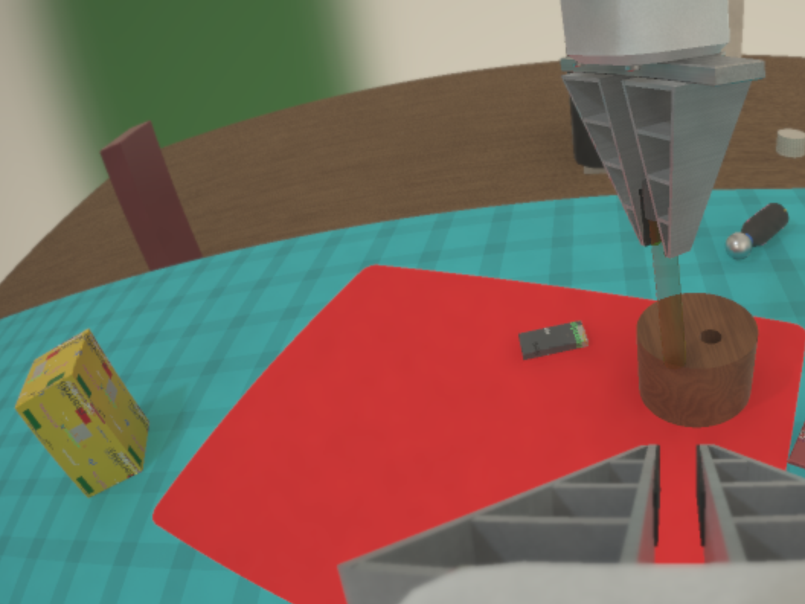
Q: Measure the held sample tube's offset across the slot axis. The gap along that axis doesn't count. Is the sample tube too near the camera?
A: Yes

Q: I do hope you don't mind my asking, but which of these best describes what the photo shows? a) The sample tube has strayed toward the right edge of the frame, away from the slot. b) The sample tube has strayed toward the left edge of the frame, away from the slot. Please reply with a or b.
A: b

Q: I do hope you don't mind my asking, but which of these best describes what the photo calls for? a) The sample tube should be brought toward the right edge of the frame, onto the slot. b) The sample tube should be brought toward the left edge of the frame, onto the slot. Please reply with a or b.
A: a

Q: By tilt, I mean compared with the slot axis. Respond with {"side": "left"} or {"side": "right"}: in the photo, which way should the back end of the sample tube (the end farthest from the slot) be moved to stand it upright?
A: {"side": "right"}

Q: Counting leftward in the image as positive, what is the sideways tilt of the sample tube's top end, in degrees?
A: 5°

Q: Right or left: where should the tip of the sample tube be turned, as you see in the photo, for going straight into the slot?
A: left

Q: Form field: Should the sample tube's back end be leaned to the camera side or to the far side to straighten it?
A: The back end should be leaned 6° to the camera side.
